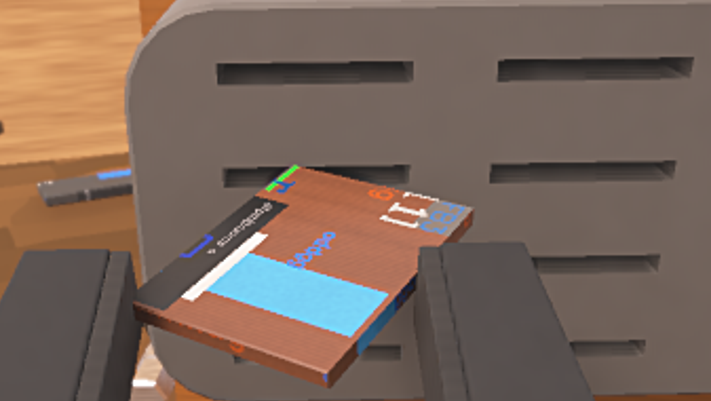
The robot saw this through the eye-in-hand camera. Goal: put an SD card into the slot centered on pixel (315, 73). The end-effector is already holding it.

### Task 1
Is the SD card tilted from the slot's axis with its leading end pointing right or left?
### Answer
right
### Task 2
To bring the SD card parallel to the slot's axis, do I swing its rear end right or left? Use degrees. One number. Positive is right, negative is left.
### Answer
32
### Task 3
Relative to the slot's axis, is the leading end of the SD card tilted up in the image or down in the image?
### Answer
up
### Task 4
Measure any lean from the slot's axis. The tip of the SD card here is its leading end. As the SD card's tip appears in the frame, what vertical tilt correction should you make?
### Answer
Tip tilted down
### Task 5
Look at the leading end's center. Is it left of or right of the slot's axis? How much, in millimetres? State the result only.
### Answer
right, 7.4 mm
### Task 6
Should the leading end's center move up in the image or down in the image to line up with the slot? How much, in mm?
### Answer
up, 11.1 mm
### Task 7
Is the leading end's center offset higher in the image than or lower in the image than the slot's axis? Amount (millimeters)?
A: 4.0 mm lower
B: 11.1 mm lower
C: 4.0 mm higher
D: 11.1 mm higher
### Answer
B
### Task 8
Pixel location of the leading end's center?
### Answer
(379, 192)
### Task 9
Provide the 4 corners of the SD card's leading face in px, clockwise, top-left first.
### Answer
(293, 164), (474, 207), (473, 223), (294, 179)
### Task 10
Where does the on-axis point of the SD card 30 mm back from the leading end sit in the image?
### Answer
(232, 332)
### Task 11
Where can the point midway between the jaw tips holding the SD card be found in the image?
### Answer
(277, 284)
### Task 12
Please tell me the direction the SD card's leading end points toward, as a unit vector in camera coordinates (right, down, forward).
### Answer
[0.52, -0.54, 0.66]
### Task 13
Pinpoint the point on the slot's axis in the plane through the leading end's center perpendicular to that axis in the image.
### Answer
(317, 99)
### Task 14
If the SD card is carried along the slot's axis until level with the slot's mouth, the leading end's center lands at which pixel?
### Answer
(371, 158)
